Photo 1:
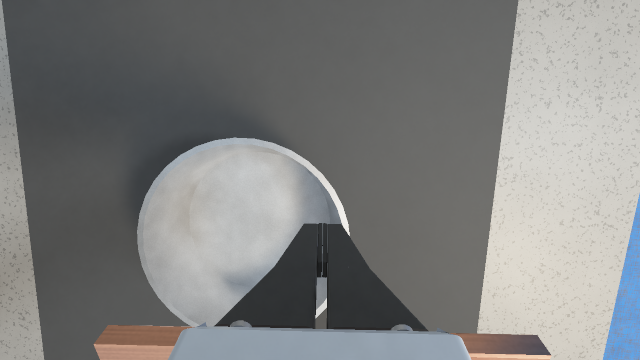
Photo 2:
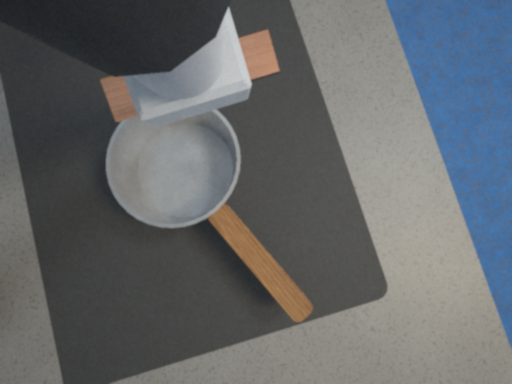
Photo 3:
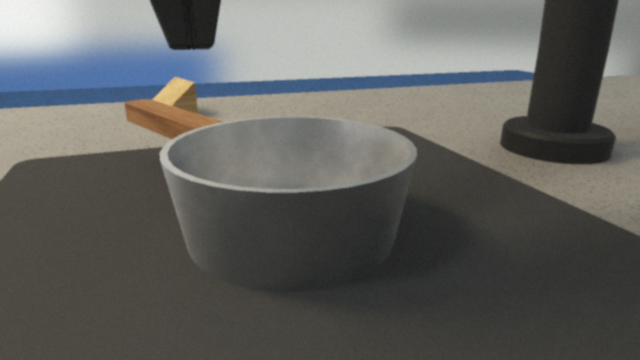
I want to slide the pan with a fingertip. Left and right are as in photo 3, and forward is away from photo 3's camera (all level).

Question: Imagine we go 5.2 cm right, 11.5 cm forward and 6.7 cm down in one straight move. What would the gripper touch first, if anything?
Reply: The pan
